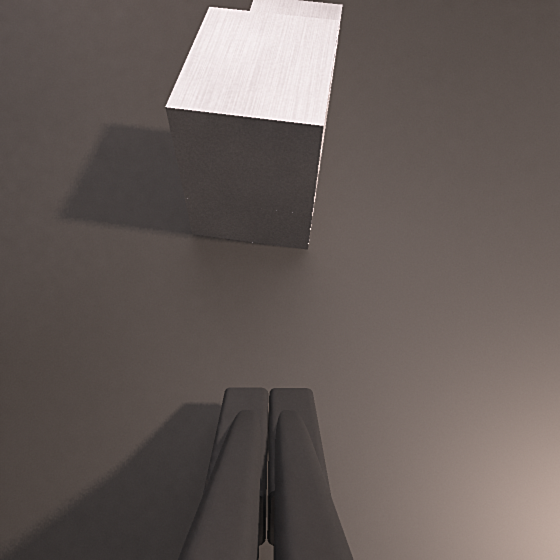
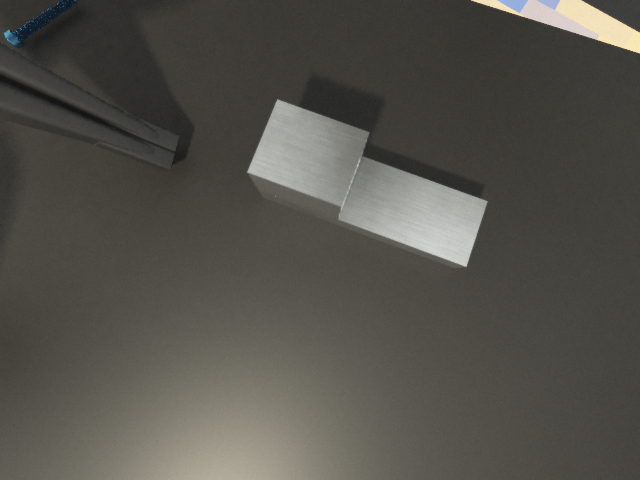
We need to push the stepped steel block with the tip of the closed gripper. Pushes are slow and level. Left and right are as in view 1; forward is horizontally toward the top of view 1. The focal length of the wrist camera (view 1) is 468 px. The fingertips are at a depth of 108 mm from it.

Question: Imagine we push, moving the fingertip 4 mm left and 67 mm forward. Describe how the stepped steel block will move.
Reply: It slides along with almost no turn.

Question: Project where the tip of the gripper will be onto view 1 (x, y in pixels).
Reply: (256, 191)

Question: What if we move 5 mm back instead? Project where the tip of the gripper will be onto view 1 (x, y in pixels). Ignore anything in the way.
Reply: (268, 428)
